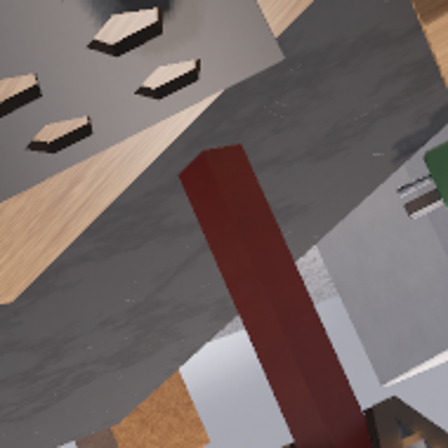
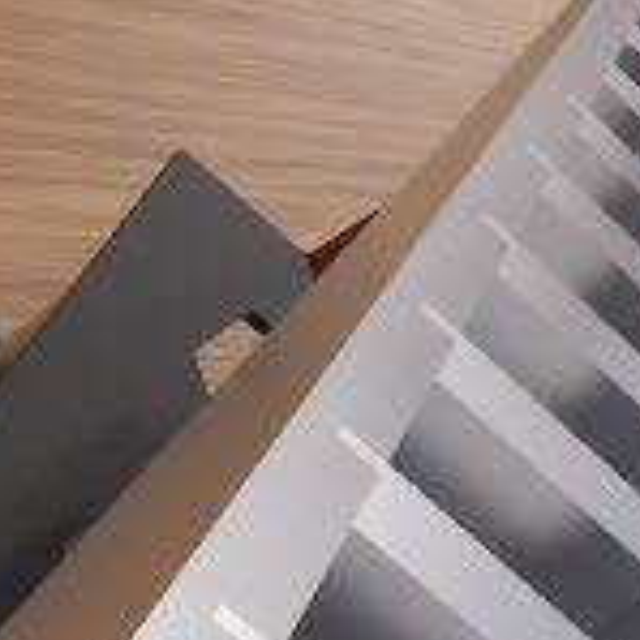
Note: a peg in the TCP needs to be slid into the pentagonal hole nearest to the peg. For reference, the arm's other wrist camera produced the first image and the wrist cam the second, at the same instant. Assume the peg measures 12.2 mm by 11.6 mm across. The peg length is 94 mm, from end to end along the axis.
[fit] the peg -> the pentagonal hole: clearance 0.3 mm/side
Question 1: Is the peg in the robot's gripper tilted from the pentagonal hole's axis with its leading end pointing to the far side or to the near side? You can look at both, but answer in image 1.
far side
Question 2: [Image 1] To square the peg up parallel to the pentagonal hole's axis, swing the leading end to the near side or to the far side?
near side
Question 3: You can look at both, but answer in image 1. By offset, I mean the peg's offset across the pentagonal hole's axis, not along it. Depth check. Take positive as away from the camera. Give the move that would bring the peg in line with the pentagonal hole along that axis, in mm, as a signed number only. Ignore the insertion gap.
-5
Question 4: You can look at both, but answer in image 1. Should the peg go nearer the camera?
Yes
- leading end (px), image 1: (212, 163)
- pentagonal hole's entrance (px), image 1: (170, 80)
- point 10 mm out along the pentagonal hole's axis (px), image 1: (194, 132)
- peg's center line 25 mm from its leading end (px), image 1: (269, 290)
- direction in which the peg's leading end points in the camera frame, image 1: [-0.40, -0.90, 0.19]
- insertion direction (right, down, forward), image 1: [-0.41, -0.90, 0.10]
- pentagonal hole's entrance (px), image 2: (257, 377)
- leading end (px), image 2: (364, 283)
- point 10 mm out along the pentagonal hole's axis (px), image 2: (314, 341)
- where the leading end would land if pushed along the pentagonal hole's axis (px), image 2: (281, 337)
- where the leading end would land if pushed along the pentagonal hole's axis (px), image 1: (178, 89)
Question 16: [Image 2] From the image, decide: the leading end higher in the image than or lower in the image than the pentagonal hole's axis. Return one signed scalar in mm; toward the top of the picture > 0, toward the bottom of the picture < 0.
2
